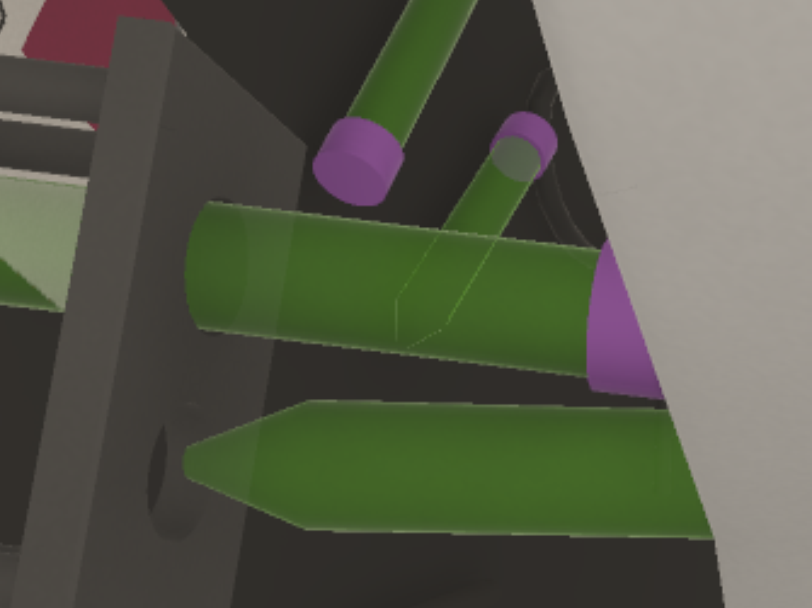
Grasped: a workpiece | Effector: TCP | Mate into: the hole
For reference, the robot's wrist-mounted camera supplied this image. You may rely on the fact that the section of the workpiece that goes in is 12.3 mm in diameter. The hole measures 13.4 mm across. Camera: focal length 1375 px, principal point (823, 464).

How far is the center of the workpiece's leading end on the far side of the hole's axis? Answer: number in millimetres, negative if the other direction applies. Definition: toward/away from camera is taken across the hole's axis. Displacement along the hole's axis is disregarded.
-1.8
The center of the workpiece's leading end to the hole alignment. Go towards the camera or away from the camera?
Away
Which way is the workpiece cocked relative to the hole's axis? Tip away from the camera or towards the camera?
Towards
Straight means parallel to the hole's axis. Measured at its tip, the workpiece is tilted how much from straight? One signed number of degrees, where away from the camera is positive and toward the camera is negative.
-4°
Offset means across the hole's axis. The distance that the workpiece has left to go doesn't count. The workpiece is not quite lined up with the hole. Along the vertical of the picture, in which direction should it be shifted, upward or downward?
Downward
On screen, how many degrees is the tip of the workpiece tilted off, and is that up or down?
6°, down
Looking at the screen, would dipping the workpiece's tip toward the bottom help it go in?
No
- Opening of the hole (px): (183, 472)
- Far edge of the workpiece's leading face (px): (195, 463)
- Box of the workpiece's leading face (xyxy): [182, 445, 195, 478]
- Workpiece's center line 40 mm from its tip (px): (621, 472)
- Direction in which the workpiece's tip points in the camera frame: [-1.00, -0.02, -0.07]
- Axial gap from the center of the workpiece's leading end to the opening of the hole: 1.3 mm
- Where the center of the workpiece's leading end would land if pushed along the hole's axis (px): (176, 460)
